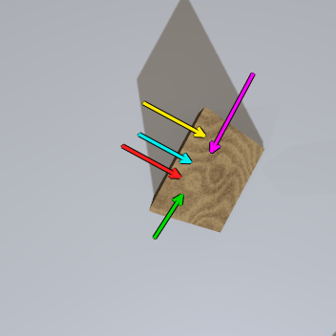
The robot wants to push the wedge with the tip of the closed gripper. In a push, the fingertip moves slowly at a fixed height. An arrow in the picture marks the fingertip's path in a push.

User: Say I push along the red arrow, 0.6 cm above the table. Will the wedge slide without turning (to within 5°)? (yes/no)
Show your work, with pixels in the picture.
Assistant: The push goes from [123, 146] to [179, 176].
In the picture, it goes mostly right.
The center of mass is at [201, 169].
The push's line passes below the center of mass.
Pushing right, below the center of mass, turns it counterclockwise.
Answer: no
